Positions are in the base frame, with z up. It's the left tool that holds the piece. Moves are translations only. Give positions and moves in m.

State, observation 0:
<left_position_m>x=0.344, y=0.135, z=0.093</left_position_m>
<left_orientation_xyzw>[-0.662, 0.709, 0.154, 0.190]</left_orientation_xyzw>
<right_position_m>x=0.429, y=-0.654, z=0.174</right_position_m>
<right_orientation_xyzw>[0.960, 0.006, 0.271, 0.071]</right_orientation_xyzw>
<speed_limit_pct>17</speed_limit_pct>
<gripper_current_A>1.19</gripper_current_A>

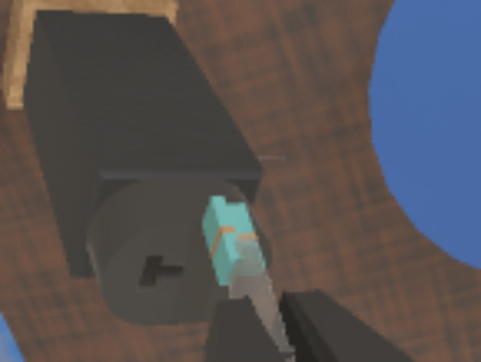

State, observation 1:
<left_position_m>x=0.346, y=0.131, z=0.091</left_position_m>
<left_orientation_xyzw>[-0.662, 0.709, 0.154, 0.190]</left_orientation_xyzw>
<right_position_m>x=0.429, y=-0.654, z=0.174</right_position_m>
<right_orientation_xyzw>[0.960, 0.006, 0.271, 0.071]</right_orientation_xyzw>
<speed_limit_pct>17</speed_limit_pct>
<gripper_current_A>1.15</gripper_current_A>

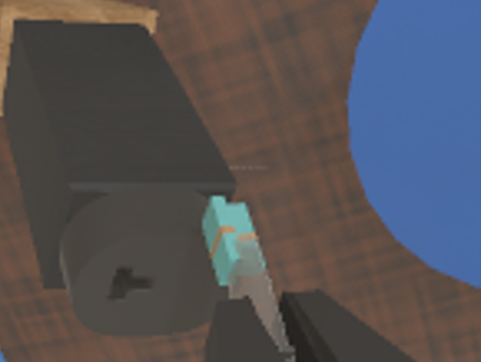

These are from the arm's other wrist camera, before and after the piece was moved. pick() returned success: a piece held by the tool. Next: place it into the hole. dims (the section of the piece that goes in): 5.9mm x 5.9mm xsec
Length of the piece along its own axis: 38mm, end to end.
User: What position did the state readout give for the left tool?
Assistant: x=0.346, y=0.131, z=0.091

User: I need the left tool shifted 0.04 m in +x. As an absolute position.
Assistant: x=0.386, y=0.131, z=0.091

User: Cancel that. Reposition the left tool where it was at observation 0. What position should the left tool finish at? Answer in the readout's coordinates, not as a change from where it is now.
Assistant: x=0.344, y=0.135, z=0.093
